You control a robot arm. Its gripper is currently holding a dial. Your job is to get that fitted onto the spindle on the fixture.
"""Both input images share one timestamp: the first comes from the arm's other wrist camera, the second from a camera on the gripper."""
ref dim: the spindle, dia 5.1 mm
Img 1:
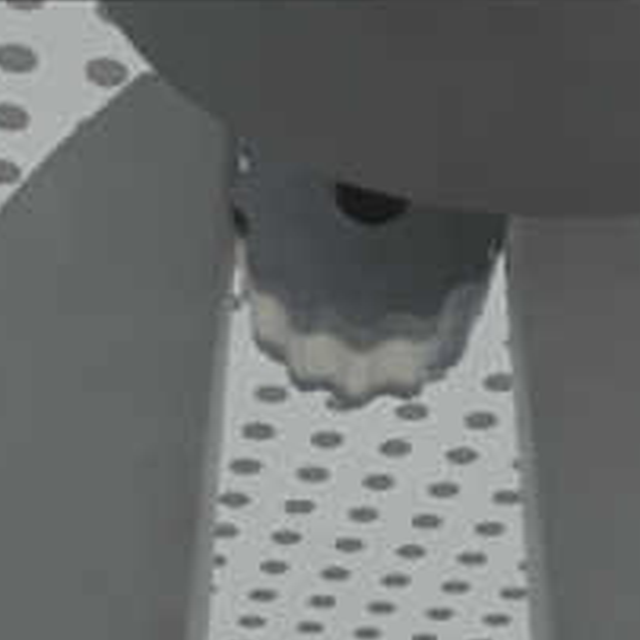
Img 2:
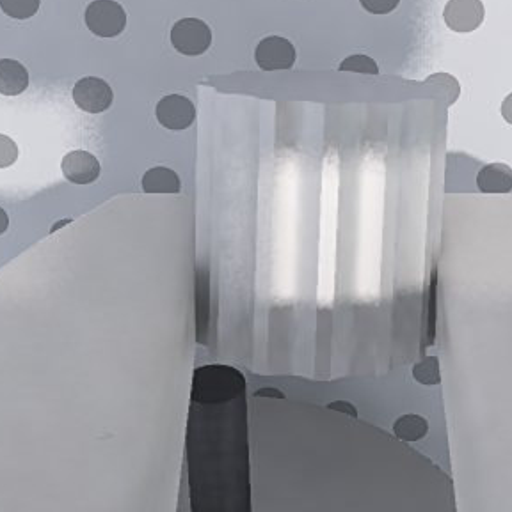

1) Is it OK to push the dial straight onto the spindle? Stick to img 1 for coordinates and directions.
No. Tilt the dial's back end 3 deg right and 16 deg to the near side, pivoting on its leading end. Move the dial 8.1 mm right and 1.0 mm to the near side. Then slide it straight on.
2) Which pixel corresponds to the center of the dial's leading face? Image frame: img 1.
[372, 187]
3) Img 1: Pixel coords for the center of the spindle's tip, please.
[493, 170]
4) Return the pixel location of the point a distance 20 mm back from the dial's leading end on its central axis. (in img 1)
[363, 283]
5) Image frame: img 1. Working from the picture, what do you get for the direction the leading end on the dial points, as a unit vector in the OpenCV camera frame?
[0.04, -0.52, -0.85]
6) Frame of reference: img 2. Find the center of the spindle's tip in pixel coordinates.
[213, 383]
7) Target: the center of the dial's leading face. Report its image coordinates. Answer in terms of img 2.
[313, 335]
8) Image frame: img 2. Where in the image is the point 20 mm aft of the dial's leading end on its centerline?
[322, 88]
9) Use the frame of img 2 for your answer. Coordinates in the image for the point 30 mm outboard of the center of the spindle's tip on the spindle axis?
[193, 36]
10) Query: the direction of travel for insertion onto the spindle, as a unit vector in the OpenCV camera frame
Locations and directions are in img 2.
[0.01, 0.89, 0.46]
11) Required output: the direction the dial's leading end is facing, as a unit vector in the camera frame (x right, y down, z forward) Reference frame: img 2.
[-0.04, 0.98, 0.19]
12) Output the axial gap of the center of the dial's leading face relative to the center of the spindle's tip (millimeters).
3.6 mm
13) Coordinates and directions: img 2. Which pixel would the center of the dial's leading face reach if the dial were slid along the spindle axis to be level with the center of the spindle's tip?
[313, 371]
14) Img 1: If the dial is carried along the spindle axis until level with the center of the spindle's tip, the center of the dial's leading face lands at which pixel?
[372, 154]
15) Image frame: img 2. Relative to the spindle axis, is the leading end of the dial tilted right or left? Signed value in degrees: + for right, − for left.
-4
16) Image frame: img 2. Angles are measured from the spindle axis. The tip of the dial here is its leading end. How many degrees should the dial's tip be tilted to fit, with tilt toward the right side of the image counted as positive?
4°
